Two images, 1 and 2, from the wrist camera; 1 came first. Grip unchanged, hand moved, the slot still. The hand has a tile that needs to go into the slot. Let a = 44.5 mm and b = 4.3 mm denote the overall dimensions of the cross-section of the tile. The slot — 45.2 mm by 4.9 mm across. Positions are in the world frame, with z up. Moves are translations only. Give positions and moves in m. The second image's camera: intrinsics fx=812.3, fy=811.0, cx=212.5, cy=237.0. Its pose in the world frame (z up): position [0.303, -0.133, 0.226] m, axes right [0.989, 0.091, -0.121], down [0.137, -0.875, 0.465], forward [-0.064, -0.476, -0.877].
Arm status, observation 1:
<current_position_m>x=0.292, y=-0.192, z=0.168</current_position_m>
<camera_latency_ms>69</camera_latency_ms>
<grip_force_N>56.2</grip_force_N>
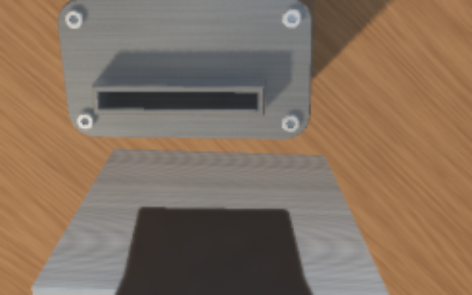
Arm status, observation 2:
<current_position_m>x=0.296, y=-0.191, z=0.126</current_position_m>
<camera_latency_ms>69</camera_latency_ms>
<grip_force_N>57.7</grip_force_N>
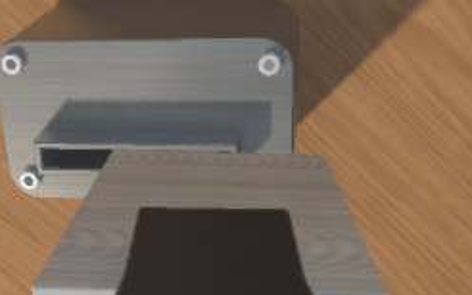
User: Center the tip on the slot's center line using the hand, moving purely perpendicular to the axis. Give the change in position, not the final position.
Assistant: x=-0.021, y=-0.009, z=0.000
